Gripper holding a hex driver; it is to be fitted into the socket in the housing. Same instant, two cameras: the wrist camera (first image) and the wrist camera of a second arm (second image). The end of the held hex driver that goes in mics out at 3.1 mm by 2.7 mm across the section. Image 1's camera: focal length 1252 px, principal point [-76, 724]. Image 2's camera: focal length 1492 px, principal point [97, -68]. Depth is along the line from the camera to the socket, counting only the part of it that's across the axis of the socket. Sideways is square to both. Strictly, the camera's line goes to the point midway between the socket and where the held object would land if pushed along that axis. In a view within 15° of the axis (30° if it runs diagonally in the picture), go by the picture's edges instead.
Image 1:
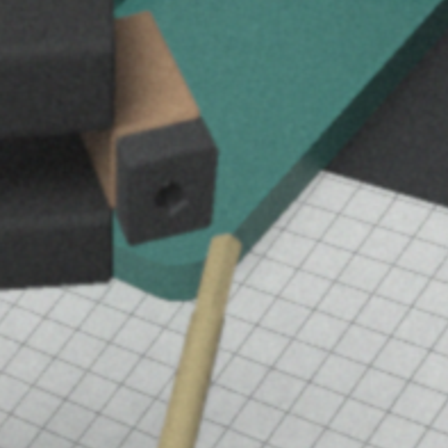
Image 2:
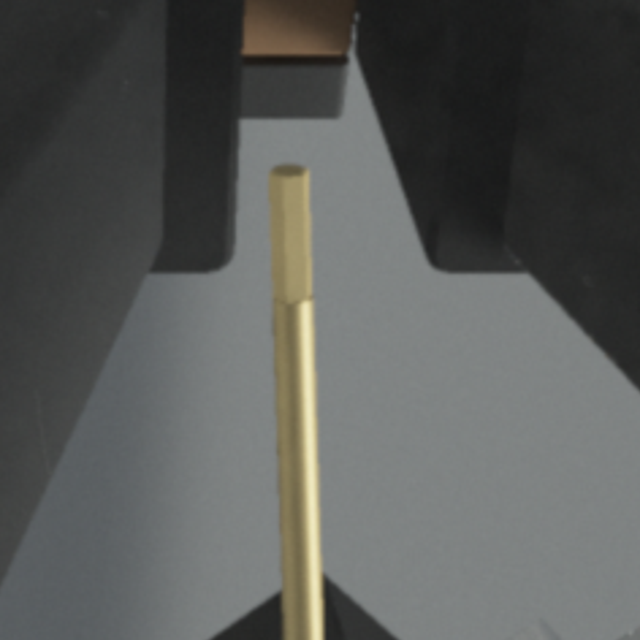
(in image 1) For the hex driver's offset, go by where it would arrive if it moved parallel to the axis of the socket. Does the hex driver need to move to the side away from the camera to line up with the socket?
Yes

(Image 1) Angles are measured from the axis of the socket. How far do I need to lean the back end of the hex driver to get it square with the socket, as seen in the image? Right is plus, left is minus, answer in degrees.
24°

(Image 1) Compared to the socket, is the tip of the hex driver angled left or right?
Right.

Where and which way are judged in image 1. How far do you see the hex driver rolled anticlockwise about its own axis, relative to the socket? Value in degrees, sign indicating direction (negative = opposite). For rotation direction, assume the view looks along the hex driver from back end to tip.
-9

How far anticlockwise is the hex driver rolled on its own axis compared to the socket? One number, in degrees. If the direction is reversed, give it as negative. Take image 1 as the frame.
-9
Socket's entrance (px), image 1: [171, 198]
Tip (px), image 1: [225, 246]
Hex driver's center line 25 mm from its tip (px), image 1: [177, 441]
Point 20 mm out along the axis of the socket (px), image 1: [235, 338]
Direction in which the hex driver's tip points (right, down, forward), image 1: [0.27, -0.83, 0.48]
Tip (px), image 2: [288, 169]
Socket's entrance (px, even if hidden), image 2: [266, 74]
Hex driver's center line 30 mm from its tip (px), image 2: [300, 539]
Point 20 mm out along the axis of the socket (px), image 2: [249, 269]
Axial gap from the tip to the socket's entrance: 0.0109 m
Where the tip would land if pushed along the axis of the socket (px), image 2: [299, 58]
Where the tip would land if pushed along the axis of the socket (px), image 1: [190, 172]

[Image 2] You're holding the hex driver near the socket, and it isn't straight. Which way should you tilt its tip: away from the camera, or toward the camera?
toward

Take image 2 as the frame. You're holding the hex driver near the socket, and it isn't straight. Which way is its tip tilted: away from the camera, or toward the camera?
away
